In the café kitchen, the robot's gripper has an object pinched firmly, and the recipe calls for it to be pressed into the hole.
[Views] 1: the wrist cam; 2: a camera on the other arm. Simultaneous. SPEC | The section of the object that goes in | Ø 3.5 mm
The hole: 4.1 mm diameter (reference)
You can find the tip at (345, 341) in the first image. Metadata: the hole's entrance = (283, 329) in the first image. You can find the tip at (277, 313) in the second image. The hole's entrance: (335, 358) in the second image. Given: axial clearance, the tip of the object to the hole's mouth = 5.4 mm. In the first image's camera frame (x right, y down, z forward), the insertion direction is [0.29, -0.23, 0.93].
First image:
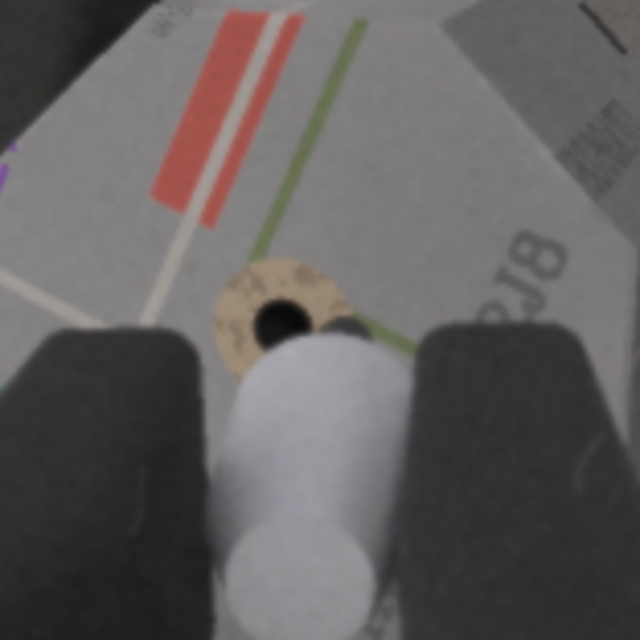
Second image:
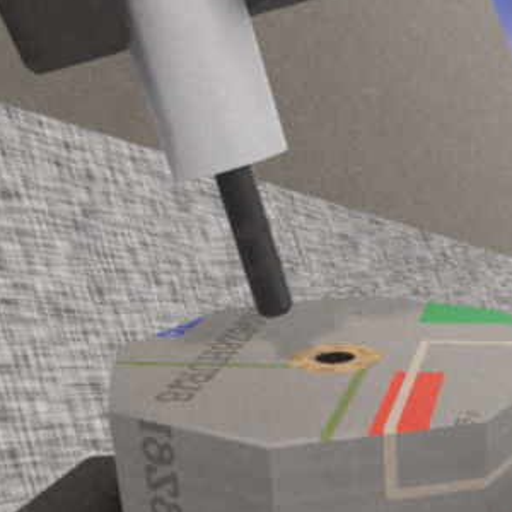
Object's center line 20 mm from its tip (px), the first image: (321, 468)
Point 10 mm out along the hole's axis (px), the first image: (232, 373)
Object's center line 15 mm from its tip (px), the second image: (227, 153)
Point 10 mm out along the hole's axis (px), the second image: (329, 257)
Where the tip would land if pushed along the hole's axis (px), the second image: (281, 367)
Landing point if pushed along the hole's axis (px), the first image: (369, 318)
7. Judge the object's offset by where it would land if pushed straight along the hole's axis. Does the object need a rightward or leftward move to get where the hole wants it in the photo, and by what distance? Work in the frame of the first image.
Leftward, 6 mm
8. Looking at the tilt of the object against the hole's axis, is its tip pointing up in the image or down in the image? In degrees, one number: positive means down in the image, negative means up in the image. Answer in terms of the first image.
-3
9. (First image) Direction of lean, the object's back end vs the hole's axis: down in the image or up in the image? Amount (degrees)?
3° down
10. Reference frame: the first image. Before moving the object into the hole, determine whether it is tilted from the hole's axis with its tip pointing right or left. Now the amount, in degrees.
12° left
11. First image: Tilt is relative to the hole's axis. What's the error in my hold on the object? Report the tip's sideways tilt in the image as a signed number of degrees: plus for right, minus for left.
-12°
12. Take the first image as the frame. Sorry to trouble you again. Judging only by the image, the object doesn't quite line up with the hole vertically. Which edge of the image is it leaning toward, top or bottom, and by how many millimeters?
Top, 1 mm
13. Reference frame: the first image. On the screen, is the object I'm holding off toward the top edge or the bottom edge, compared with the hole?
top
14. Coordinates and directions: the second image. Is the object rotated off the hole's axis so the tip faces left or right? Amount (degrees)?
13° right
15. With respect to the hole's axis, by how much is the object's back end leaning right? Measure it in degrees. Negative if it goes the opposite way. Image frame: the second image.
-13
